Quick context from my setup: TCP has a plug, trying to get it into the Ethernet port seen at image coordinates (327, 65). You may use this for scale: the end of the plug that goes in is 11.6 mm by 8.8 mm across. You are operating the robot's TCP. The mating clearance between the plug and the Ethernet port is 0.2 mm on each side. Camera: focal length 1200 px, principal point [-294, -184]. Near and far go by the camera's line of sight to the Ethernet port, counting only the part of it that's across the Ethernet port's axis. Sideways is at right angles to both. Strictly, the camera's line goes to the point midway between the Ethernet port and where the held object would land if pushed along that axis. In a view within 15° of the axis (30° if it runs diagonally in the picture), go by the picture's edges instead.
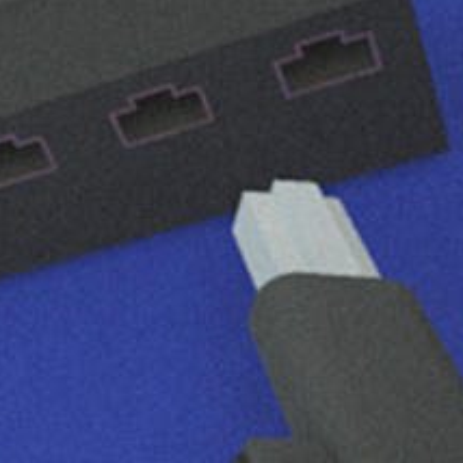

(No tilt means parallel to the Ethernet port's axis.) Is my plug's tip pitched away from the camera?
Yes.

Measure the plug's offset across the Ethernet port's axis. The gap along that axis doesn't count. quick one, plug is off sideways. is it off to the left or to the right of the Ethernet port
to the left

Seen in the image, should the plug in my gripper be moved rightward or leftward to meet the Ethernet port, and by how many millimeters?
Rightward, 13.4 mm

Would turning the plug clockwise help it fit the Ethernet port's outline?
No.

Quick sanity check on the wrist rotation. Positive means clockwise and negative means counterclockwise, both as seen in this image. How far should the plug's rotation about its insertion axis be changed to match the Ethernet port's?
-28°

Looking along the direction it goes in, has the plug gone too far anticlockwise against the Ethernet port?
No
